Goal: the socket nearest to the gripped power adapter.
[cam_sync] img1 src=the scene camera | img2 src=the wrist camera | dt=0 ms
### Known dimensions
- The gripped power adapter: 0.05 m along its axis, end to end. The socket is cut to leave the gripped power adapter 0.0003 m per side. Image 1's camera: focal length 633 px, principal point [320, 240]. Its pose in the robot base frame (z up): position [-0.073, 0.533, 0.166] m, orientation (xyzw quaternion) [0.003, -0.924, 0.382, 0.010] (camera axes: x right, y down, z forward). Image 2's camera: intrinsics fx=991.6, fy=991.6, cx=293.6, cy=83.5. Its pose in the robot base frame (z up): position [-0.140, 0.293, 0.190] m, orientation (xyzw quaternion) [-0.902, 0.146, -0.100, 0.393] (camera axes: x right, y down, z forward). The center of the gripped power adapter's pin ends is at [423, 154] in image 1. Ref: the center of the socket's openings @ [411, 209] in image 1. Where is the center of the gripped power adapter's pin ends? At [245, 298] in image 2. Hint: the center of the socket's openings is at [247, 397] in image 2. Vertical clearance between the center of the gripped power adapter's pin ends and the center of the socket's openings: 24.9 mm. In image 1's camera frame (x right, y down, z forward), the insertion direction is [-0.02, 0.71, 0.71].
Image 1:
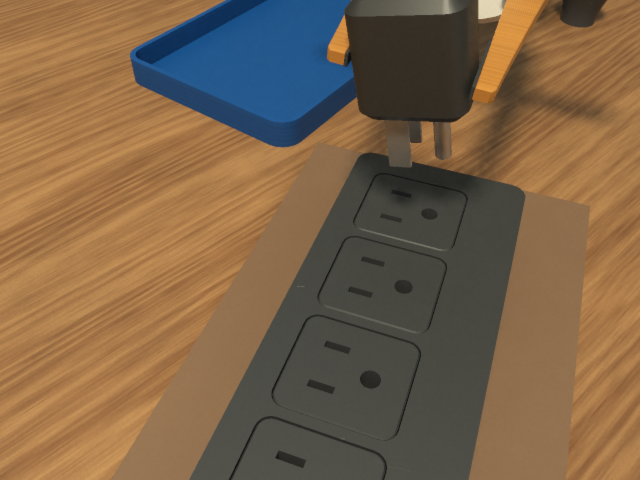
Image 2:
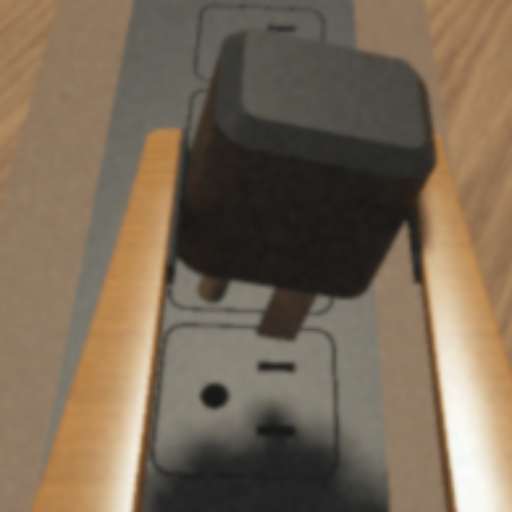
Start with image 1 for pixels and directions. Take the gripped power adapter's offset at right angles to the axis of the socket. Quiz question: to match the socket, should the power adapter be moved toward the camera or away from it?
Away from it
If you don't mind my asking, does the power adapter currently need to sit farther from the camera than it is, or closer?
farther
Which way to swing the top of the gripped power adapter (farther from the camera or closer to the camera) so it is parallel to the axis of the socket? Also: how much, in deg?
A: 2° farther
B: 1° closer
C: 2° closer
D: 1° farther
C
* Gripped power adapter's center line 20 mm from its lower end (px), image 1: [418, 93]
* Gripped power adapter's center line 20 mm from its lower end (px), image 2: [276, 223]
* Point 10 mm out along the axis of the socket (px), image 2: [249, 366]
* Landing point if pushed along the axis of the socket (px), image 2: [241, 379]
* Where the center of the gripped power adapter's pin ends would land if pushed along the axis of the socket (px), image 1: [413, 217]
